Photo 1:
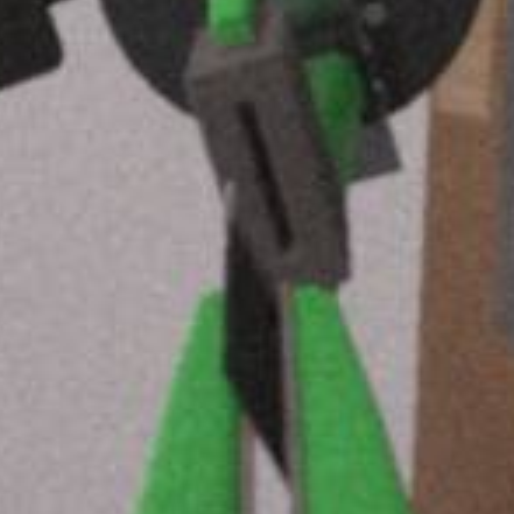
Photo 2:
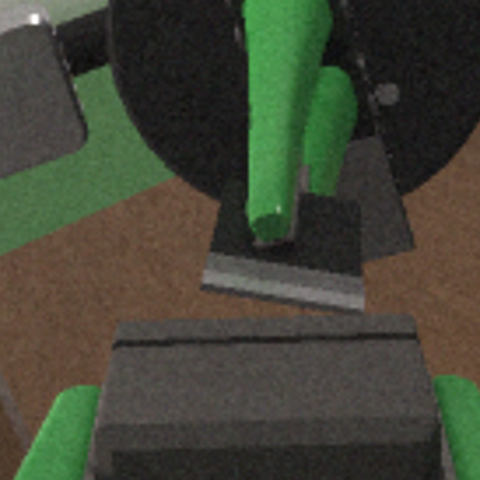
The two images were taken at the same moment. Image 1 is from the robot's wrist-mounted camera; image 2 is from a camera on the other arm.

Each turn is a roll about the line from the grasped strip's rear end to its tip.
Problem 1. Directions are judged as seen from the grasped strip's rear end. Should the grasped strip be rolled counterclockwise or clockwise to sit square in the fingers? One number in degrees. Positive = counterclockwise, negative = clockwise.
-26

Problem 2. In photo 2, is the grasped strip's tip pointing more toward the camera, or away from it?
Toward

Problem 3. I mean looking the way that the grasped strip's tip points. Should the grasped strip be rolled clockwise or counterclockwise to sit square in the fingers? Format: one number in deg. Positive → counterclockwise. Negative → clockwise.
-26

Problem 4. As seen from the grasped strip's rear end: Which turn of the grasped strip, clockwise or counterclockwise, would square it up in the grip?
Clockwise
